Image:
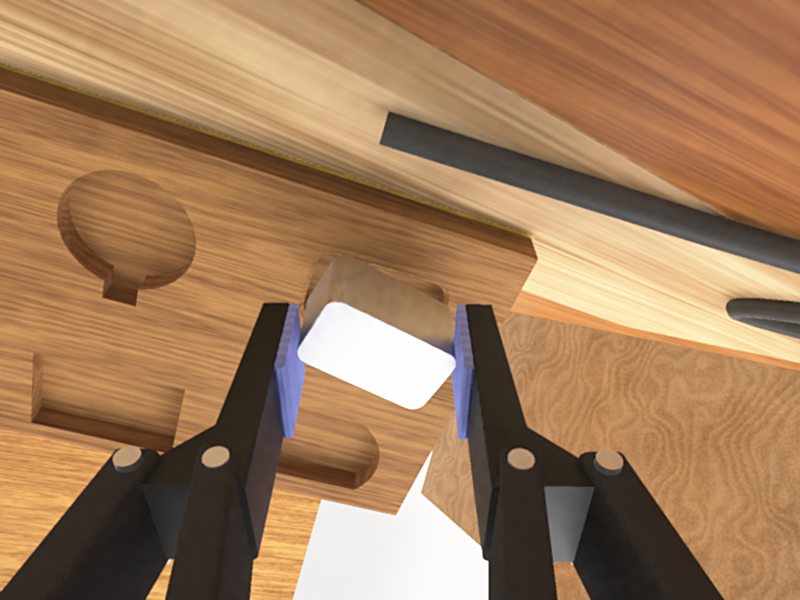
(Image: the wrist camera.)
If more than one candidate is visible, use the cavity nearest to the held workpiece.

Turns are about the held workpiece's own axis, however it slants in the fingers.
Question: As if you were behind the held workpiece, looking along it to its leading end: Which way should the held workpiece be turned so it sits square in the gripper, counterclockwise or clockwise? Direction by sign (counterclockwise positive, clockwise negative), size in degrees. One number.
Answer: 31

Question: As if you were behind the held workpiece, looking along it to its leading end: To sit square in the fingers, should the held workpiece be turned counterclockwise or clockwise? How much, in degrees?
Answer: counterclockwise, 31 degrees
